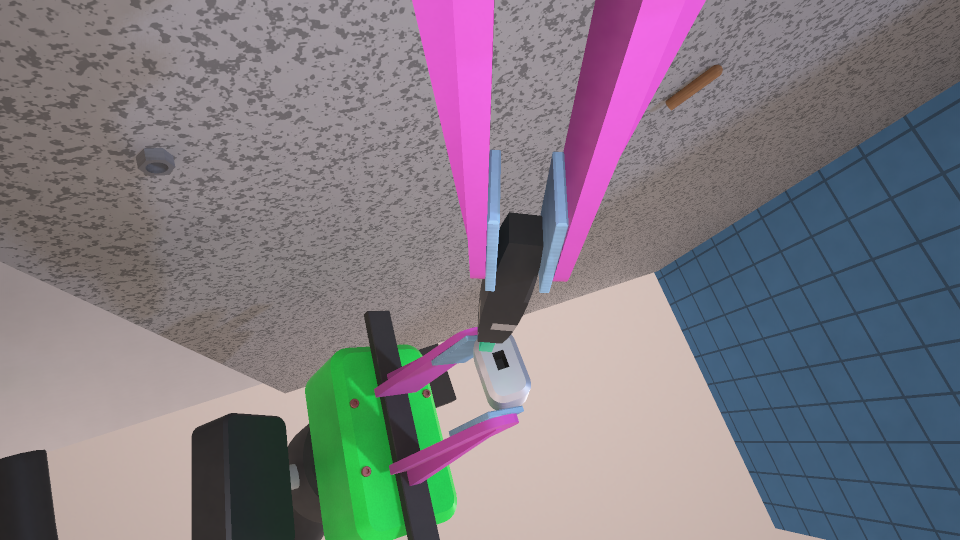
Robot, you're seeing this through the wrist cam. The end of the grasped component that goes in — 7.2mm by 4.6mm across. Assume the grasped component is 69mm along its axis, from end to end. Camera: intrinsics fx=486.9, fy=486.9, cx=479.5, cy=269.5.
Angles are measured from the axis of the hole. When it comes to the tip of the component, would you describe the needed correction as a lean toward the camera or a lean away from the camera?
Away

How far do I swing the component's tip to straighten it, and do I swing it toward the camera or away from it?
3°, away from the camera

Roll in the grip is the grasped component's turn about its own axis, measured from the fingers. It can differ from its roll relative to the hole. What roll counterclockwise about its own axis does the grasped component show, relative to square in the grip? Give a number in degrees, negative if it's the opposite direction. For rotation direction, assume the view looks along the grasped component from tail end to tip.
0

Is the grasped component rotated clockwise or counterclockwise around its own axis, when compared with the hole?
Clockwise

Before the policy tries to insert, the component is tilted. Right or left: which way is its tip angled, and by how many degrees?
Left, 7 degrees

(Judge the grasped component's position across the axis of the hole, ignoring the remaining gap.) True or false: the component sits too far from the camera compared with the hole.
False

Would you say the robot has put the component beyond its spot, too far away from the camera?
No

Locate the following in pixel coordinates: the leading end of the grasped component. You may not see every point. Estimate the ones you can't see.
(485, 343)

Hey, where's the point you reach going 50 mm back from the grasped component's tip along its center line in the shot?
(511, 270)

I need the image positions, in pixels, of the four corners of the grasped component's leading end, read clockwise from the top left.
(480, 334), (490, 335), (490, 351), (479, 350)

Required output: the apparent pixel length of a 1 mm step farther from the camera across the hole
2.4

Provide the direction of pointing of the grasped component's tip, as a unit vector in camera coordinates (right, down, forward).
[-0.13, 0.52, 0.85]

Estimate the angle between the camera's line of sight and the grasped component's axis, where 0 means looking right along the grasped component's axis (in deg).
24°

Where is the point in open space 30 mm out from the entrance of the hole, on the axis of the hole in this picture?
(504, 332)

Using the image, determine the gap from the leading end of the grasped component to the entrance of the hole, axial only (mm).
22.2 mm

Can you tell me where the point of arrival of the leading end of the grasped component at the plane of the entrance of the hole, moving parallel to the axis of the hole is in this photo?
(484, 362)

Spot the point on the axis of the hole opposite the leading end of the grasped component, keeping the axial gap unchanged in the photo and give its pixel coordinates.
(503, 340)
